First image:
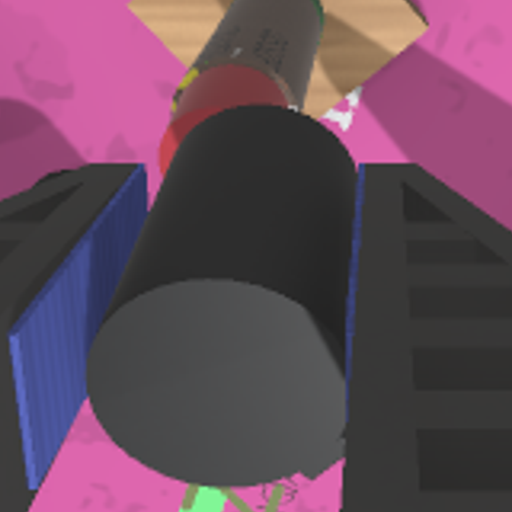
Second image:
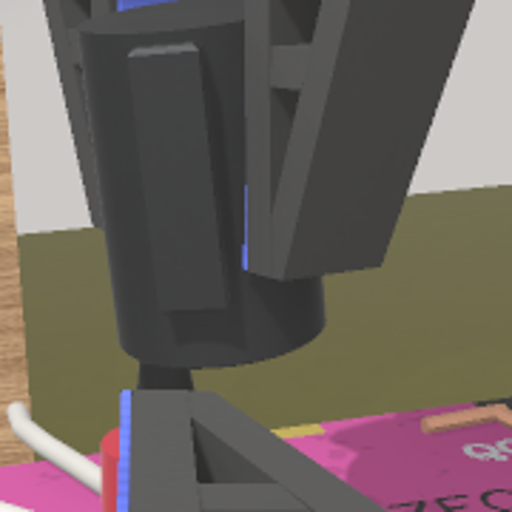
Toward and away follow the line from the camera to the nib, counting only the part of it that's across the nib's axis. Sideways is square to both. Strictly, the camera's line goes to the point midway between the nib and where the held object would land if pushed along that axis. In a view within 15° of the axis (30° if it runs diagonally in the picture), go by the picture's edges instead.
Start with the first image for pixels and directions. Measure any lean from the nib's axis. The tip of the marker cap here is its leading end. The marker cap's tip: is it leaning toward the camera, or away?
toward
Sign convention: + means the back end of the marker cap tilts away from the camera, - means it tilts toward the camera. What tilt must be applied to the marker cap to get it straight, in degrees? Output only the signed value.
-4.6
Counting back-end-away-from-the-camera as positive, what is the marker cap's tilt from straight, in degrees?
4.6 degrees
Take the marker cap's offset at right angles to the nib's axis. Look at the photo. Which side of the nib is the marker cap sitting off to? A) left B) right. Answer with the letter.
B
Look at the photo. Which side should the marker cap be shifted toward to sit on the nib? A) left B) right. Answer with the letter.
A
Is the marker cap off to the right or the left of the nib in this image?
The right
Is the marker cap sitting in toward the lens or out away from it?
in
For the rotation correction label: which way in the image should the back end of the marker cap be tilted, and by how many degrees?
Left, 2.0°
